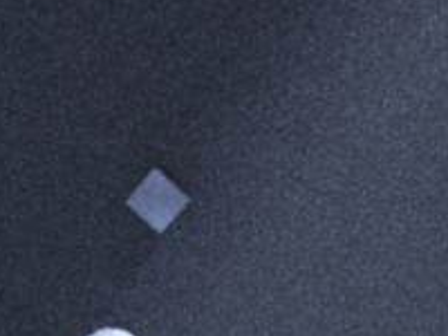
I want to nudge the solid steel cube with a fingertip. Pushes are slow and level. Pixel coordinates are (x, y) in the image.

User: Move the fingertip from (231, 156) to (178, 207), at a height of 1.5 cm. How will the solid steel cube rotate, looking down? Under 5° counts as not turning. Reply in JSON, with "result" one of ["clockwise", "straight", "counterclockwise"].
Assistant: {"result": "clockwise"}
